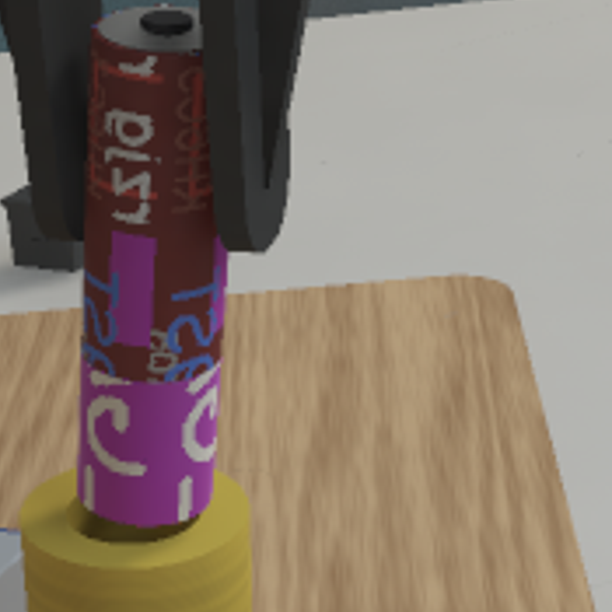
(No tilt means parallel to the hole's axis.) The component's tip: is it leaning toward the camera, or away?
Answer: away
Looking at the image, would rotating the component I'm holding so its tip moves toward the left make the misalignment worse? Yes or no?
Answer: Yes
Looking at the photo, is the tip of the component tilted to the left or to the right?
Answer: To the left.
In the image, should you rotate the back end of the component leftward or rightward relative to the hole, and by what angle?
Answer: Leftward, 5°
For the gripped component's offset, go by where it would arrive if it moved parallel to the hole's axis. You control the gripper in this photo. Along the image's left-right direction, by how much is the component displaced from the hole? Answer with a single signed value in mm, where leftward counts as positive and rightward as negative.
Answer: -1.6 mm
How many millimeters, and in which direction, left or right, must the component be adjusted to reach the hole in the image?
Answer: 1.6 mm, left
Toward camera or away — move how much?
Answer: 1.9 mm away from the camera.
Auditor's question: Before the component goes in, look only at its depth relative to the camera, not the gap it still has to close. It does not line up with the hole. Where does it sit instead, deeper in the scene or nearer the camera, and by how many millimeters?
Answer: Nearer the camera, 1.9 mm
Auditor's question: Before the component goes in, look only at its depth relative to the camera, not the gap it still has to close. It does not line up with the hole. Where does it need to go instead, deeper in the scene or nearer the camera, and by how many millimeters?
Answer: Deeper in the scene, 1.9 mm
